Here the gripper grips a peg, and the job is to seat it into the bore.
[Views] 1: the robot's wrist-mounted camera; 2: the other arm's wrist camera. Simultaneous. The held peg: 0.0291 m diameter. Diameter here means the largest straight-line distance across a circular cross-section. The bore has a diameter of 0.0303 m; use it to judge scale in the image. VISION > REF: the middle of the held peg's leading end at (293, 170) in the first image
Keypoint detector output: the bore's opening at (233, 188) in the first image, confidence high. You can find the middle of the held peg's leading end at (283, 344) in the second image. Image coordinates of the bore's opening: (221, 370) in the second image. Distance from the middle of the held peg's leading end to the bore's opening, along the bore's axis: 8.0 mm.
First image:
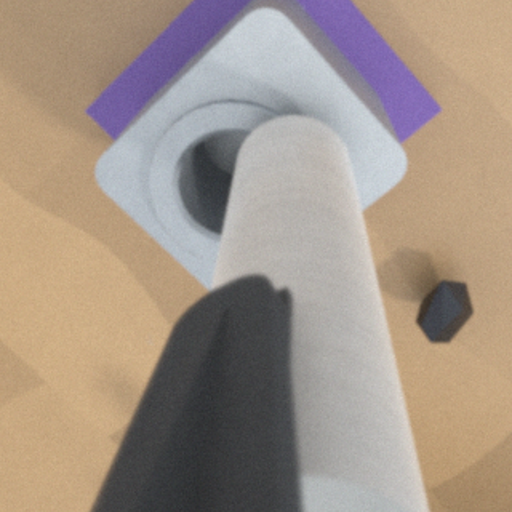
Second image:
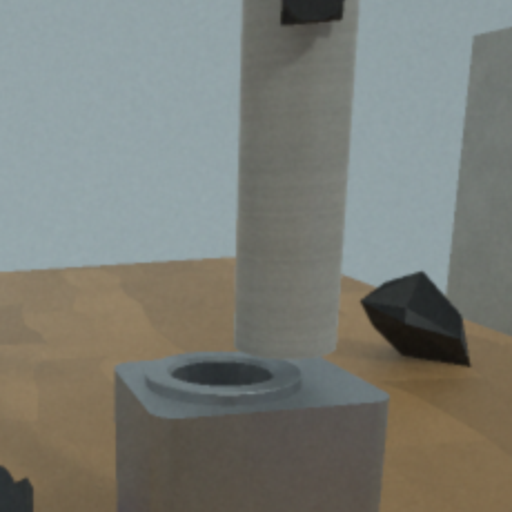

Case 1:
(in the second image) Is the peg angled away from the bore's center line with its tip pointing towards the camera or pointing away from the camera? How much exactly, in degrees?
Away, 2°
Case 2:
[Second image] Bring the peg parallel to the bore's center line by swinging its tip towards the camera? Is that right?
Yes
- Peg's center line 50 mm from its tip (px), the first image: (294, 267)
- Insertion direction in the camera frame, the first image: [0.05, -0.40, 0.92]
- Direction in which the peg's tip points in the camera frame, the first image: [0.04, -0.43, 0.90]
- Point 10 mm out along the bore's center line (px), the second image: (222, 339)
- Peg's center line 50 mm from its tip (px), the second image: (291, 175)
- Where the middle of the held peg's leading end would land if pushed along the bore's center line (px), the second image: (282, 370)
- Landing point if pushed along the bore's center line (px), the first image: (293, 160)
